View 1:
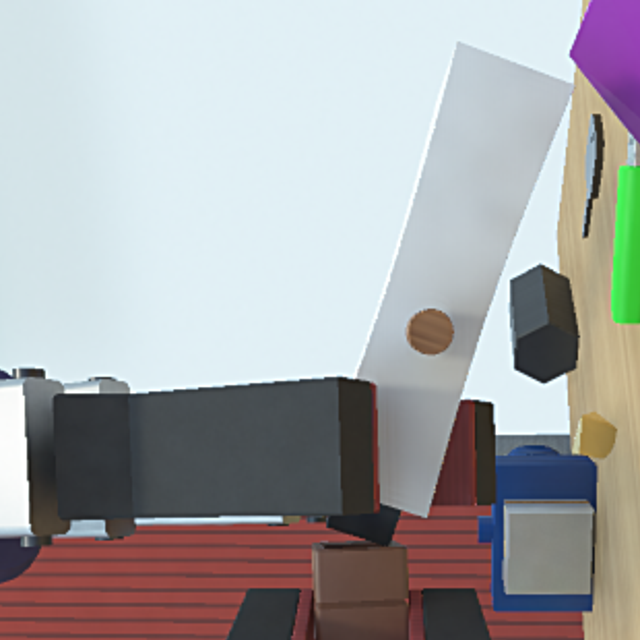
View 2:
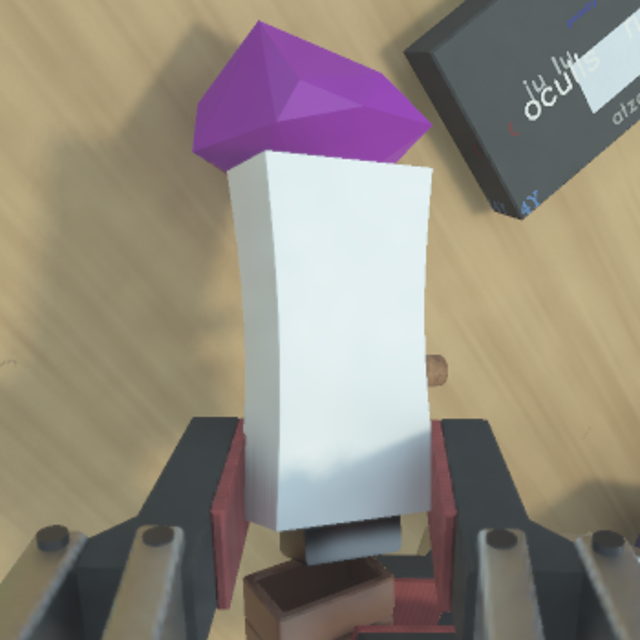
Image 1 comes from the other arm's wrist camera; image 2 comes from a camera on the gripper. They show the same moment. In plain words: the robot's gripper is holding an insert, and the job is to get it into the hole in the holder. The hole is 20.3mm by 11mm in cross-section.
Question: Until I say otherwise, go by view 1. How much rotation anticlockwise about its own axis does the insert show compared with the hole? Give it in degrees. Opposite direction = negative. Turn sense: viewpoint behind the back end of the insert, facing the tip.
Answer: -2.0

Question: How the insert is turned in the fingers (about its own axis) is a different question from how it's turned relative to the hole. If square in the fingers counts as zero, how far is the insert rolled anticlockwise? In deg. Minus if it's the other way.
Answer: 30.6

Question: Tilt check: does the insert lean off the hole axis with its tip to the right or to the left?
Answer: Left

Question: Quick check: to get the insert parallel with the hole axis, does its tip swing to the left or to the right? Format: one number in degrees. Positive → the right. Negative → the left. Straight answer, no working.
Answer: 20.0

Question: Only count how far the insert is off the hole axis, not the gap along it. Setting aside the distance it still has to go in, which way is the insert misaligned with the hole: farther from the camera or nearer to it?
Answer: Nearer

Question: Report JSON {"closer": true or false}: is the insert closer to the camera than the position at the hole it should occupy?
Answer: {"closer": true}

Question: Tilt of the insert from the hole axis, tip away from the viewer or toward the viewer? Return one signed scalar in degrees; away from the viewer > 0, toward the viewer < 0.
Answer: 9.2

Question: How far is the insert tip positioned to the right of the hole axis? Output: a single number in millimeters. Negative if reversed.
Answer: 0.2

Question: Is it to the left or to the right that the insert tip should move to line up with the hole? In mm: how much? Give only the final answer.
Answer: Left, 0.2 mm

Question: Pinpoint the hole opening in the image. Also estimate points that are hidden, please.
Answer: (356, 544)

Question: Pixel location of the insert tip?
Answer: (356, 525)

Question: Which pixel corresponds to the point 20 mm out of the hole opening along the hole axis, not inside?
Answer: (352, 427)

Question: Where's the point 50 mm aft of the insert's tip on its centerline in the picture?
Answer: (454, 229)

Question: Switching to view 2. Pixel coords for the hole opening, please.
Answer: (318, 576)

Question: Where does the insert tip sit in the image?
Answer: (341, 553)

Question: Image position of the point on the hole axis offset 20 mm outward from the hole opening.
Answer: (317, 481)

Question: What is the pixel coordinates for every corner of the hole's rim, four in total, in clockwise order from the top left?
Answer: (256, 578), (349, 545), (380, 574), (284, 610)

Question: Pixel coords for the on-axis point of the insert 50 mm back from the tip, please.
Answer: (333, 284)

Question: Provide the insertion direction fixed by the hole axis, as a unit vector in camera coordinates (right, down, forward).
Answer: [-0.01, 0.92, 0.39]

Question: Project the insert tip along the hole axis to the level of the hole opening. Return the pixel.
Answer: (341, 568)

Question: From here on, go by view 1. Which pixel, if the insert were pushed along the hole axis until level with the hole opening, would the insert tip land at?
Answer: (357, 545)

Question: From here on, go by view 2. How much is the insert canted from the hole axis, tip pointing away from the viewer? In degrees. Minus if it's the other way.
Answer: -21.9
